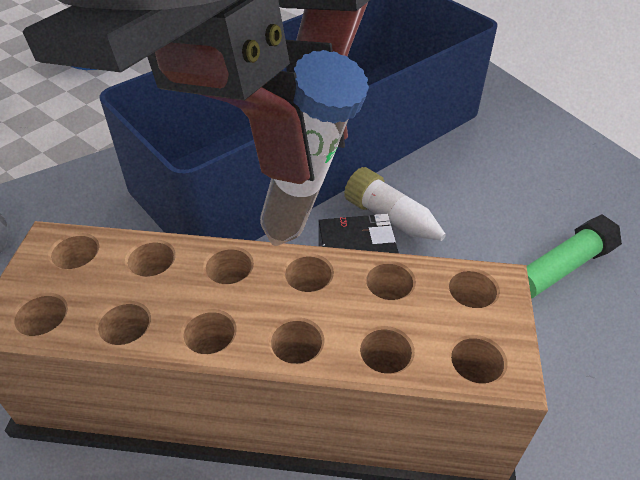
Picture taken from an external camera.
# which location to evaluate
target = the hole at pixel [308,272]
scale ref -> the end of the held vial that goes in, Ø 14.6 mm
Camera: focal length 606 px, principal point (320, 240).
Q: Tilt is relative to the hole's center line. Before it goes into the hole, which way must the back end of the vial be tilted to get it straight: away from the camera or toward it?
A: The back end must be tilted 14° away from the camera.
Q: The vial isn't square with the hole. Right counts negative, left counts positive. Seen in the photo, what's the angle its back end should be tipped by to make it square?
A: 12°
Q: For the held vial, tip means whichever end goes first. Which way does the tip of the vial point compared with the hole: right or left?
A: Left
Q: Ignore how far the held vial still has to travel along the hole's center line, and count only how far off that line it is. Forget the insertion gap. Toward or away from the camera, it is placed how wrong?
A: Too much toward the camera
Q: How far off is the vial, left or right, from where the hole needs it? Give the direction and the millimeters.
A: 11 mm left
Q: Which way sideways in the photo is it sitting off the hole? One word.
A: left
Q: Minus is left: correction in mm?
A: 11 mm
